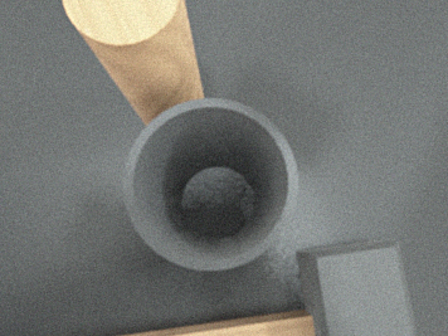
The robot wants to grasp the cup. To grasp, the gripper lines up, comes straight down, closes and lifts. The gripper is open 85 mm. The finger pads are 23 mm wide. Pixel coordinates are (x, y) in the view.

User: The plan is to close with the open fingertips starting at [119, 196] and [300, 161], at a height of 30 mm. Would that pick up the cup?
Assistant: Yes.
